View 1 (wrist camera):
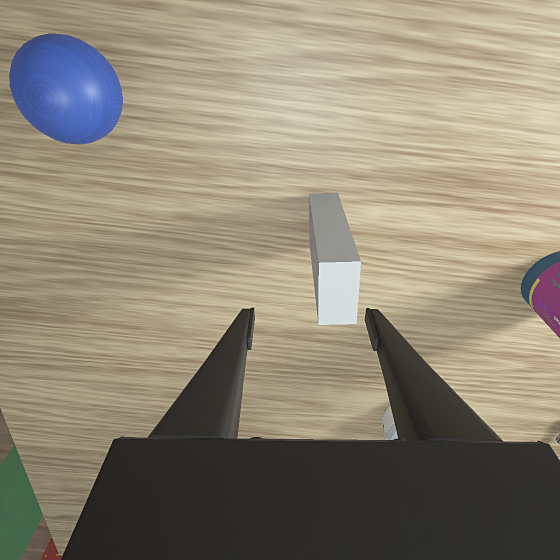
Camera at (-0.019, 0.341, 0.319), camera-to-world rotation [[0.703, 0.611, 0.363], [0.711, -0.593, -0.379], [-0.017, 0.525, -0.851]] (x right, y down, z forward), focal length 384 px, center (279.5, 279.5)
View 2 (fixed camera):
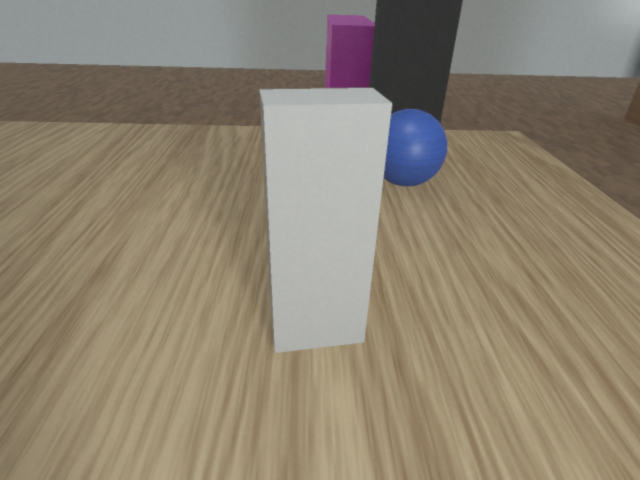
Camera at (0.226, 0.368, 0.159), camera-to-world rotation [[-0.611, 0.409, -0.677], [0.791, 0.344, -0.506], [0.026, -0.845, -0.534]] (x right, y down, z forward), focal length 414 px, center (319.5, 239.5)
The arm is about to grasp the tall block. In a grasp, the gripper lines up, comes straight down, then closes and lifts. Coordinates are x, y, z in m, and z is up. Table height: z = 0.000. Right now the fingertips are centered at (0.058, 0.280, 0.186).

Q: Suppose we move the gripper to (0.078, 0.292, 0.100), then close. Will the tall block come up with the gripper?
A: No
